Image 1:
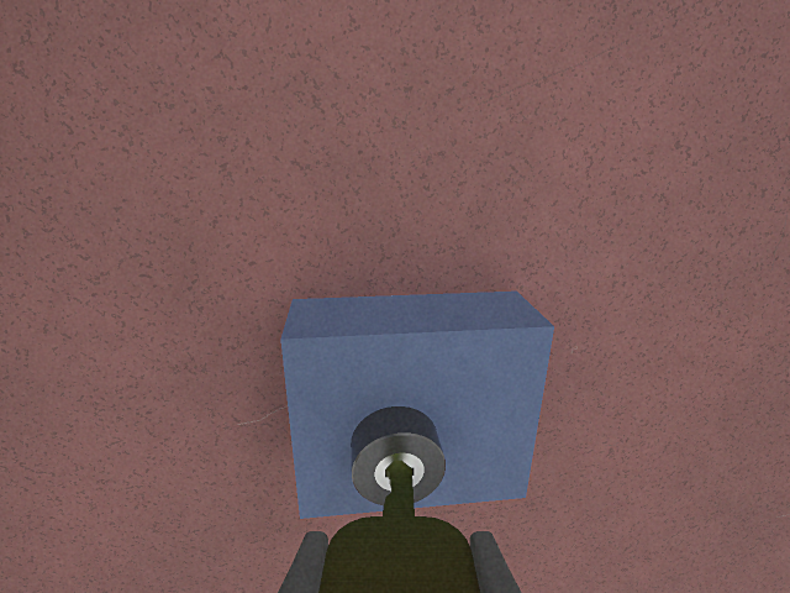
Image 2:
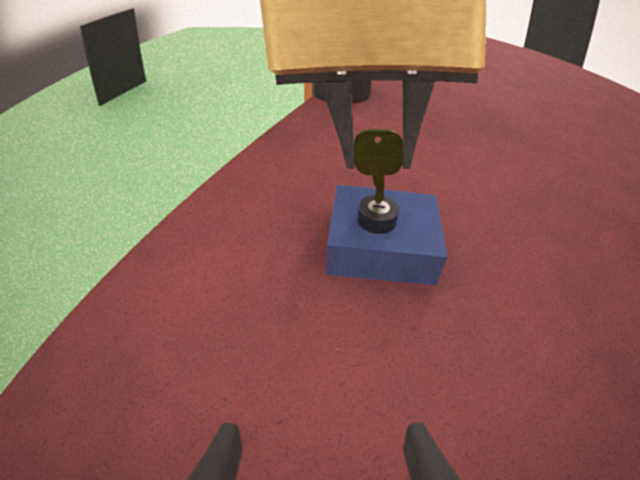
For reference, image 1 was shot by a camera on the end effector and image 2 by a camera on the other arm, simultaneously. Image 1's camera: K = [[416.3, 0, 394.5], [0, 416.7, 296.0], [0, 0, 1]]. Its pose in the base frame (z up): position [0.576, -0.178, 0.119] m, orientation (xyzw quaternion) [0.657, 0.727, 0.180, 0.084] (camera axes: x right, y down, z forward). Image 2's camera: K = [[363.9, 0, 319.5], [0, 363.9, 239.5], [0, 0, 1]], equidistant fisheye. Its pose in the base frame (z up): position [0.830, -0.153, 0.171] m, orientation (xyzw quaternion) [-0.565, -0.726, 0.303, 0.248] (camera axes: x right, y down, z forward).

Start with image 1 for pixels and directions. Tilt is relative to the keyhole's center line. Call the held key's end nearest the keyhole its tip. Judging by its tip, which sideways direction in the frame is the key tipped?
Right
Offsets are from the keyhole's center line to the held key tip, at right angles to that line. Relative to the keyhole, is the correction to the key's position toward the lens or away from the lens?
Away from the lens
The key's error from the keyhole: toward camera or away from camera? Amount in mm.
Toward camera, 3.3 mm.
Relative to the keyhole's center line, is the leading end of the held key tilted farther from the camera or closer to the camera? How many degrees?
8° farther
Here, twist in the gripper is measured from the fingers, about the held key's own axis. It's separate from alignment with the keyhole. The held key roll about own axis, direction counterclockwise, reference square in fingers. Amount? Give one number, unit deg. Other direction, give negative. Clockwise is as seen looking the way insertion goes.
0
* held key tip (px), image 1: (398, 463)
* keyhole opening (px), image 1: (399, 472)
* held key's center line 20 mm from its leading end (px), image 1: (398, 525)
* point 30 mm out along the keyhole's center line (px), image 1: (419, 592)
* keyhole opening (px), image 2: (379, 206)
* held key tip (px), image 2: (378, 202)
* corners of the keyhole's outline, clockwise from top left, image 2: (372, 204), (385, 205), (385, 208), (372, 207)
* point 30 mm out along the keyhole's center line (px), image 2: (385, 164)
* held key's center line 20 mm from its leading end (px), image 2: (378, 173)
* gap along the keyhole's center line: 0.4 mm
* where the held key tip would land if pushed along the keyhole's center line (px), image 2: (378, 203)
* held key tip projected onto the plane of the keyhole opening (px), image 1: (397, 462)
